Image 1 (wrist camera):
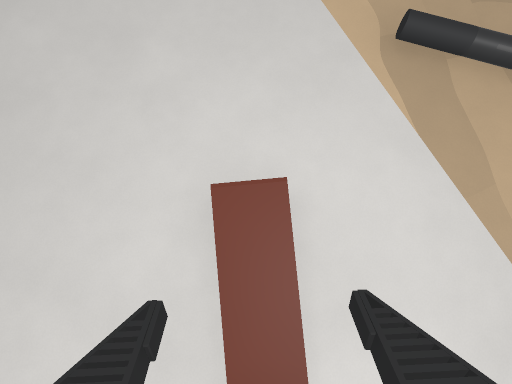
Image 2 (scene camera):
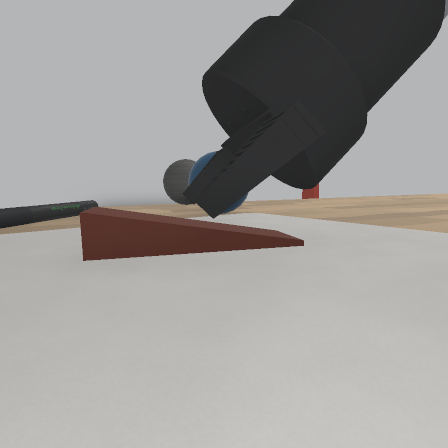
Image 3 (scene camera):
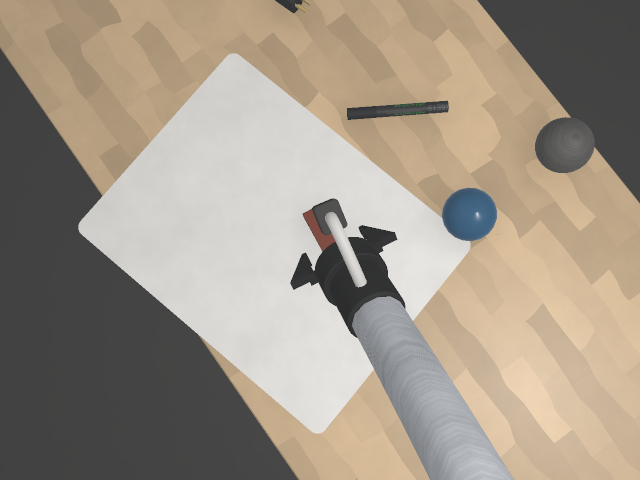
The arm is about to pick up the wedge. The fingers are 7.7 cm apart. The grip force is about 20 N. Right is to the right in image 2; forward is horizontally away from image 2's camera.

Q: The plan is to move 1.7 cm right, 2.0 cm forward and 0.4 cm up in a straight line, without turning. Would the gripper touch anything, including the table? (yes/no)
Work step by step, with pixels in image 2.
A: Path of the gripper's tip: [193, 203] to [224, 193]
Height above the table: 2.4 cm to 2.8 cm
Nothing is in the way.
Answer: no
